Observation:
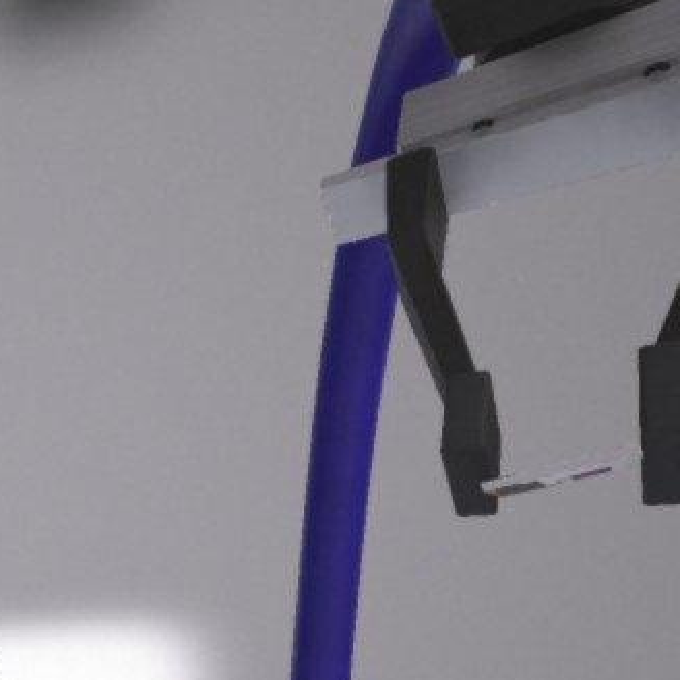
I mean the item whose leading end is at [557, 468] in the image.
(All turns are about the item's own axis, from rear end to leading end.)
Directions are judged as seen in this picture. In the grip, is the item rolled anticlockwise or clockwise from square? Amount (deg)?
anticlockwise, 12 deg

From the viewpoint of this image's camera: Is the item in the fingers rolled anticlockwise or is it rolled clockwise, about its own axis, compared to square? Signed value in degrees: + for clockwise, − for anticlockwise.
-12

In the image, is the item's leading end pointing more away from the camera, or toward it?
toward
